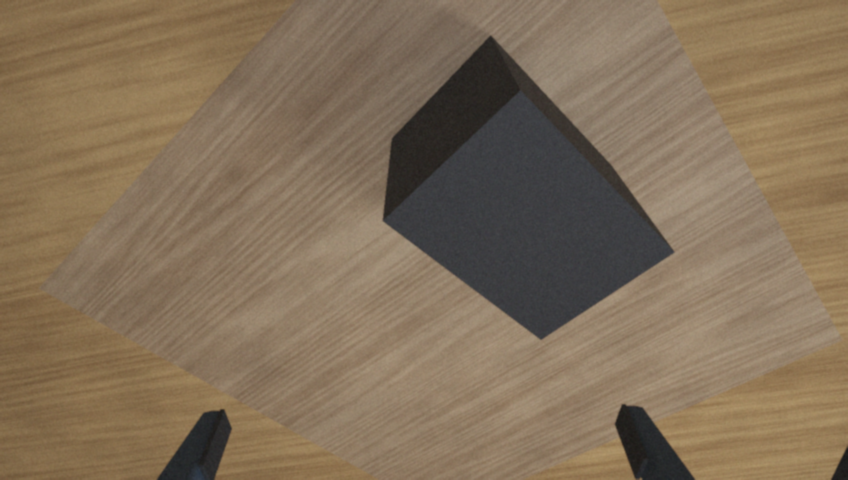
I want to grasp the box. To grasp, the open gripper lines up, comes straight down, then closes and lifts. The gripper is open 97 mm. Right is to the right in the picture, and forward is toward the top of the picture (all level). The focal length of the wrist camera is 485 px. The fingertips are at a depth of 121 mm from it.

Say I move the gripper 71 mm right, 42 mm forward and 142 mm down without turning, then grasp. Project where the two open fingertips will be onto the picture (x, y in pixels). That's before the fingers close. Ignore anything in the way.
[472, 76] and [691, 74]

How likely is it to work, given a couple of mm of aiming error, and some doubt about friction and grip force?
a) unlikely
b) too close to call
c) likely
a

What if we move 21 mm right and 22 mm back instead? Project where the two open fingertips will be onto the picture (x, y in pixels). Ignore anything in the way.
[324, 465] and [676, 461]

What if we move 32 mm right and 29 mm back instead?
[365, 479] and [706, 474]

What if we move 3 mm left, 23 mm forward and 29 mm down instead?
[232, 271] and [590, 268]
